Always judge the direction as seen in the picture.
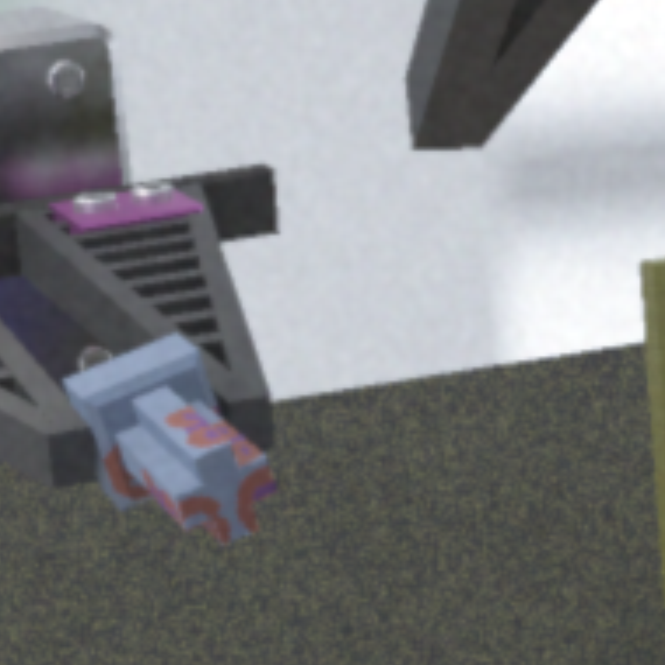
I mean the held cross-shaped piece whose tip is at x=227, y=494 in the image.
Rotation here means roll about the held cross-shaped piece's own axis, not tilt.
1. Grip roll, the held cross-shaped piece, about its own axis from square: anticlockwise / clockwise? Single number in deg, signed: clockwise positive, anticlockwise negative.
-13
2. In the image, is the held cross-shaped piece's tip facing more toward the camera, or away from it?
Toward
